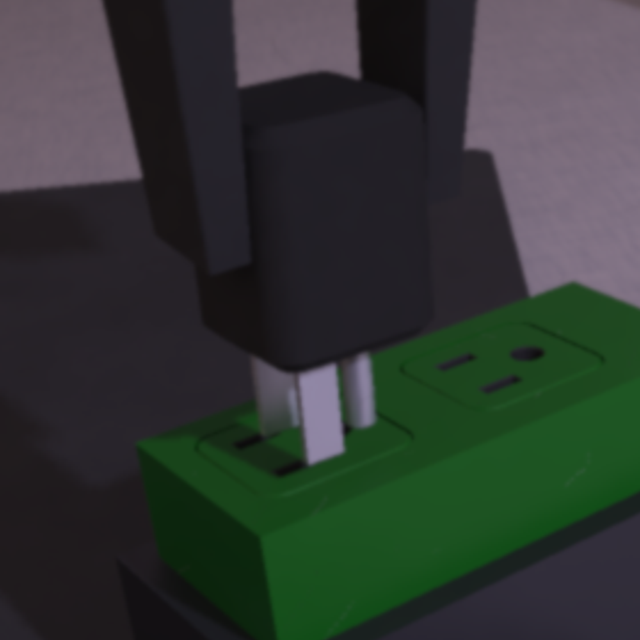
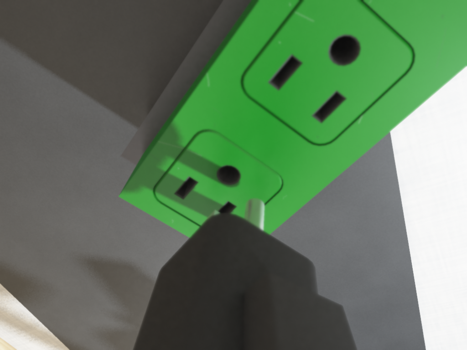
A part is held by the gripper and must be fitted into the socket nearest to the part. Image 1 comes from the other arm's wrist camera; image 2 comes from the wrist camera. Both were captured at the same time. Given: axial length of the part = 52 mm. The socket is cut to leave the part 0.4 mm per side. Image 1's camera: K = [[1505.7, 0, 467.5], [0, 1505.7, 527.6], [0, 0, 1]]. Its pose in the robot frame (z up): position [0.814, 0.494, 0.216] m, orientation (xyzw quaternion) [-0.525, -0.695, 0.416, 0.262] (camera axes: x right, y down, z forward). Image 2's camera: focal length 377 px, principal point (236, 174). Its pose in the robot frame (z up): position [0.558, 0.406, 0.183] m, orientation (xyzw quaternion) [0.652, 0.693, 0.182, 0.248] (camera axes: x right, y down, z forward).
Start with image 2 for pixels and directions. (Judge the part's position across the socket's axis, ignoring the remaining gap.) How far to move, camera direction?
4 mm toward the camera.
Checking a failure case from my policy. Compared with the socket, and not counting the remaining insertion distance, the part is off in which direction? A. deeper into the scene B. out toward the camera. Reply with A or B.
A
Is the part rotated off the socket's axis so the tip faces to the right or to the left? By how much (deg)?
Left, 1°
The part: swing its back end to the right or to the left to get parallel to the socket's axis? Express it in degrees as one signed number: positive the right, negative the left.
-1
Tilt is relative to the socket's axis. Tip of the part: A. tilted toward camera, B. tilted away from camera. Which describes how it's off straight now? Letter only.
B
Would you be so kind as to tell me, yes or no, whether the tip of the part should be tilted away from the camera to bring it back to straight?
No
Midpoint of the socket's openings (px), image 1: (303, 441)
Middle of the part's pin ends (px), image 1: (329, 434)
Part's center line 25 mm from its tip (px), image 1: (314, 282)
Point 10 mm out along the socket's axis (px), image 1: (295, 385)
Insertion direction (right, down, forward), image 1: [0.07, 0.85, 0.52]
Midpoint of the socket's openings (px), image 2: (215, 188)
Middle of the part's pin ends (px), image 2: (241, 217)
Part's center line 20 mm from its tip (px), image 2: (234, 276)
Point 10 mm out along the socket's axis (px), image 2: (209, 213)
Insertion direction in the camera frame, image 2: [0.11, -0.58, 0.81]
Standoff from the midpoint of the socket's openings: 5 mm
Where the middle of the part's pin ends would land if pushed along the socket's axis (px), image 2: (243, 206)
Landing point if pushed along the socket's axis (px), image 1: (333, 461)
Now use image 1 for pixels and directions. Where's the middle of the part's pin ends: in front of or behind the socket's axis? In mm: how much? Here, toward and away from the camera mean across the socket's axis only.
In front, 8 mm
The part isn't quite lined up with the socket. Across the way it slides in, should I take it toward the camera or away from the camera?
away
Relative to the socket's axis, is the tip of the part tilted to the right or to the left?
Left
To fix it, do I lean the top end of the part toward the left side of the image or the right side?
Left side
